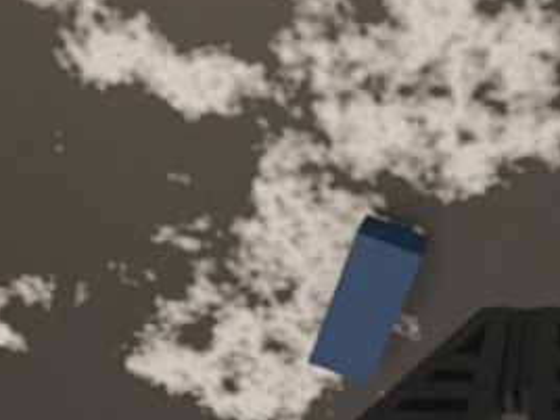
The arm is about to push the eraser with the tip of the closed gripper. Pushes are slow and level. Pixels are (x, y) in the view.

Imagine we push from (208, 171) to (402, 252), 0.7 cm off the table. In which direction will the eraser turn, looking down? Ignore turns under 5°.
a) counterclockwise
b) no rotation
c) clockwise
c
